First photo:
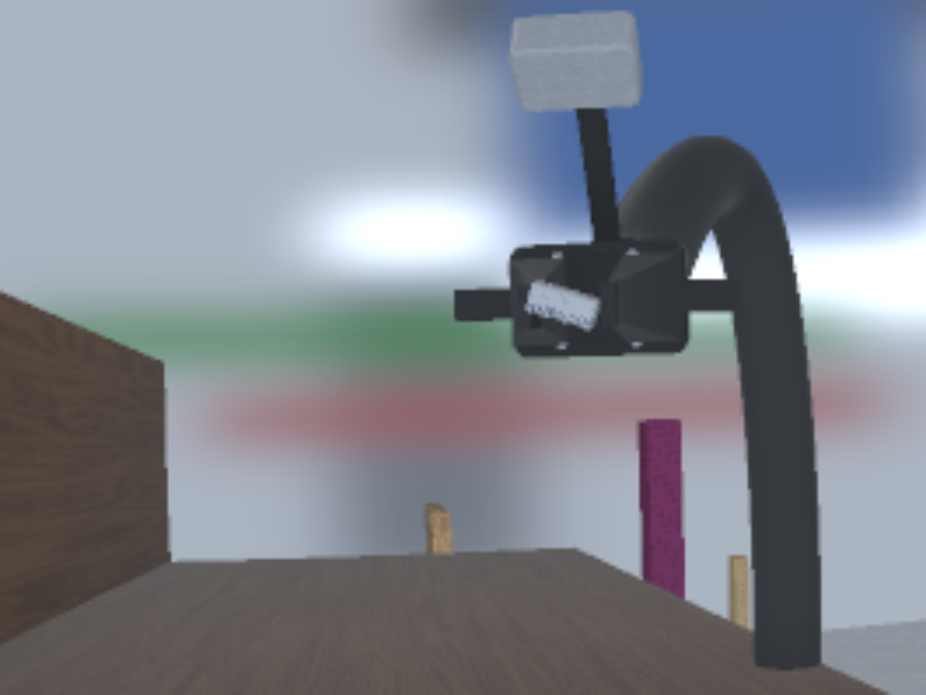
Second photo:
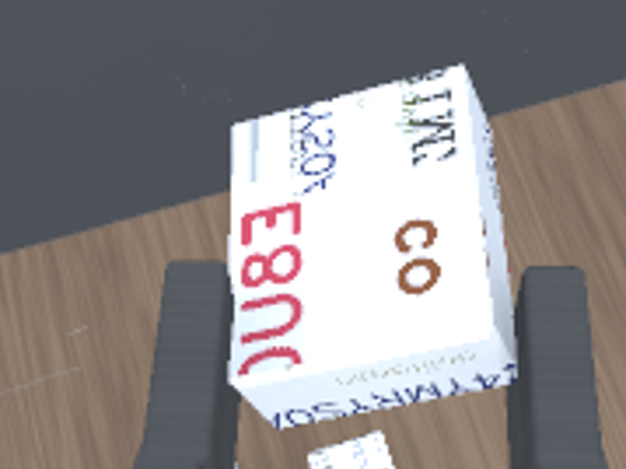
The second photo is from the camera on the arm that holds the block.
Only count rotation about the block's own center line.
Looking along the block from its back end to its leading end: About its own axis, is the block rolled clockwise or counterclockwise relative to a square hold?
counterclockwise

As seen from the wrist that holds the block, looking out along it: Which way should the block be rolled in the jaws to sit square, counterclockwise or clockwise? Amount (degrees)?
20° clockwise

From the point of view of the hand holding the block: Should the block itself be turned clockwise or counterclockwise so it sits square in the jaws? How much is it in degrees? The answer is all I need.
20° clockwise
